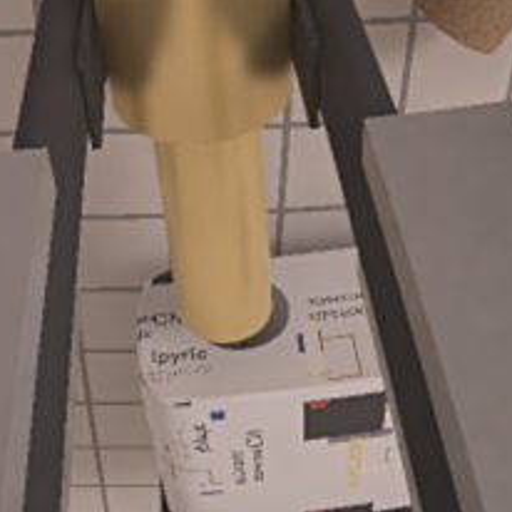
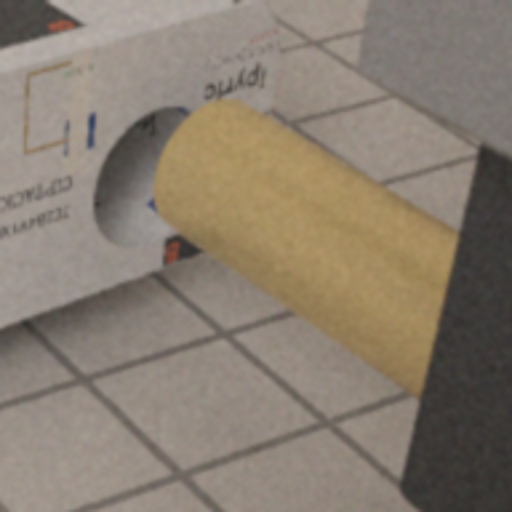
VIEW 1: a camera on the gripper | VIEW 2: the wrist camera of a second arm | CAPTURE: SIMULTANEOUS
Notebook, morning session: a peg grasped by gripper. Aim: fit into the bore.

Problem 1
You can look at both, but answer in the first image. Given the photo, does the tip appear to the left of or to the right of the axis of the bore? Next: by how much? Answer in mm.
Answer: 3.3 mm left
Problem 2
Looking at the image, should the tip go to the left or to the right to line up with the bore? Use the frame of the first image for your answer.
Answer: right
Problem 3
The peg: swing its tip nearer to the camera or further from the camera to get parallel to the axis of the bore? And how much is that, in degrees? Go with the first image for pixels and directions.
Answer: 0 degrees
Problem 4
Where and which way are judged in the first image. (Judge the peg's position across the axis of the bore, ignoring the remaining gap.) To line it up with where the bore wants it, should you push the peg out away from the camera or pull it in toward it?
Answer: Push out
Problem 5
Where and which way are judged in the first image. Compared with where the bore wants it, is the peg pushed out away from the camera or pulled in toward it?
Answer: Pulled in
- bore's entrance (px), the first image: [241, 312]
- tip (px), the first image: [225, 307]
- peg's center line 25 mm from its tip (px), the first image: [216, 224]
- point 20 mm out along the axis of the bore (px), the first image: [235, 251]
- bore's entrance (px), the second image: [152, 178]
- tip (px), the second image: [208, 166]
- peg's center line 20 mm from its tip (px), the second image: [304, 228]
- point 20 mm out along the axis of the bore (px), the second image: [242, 239]
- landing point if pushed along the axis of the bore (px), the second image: [173, 143]
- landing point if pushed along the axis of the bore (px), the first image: [227, 329]
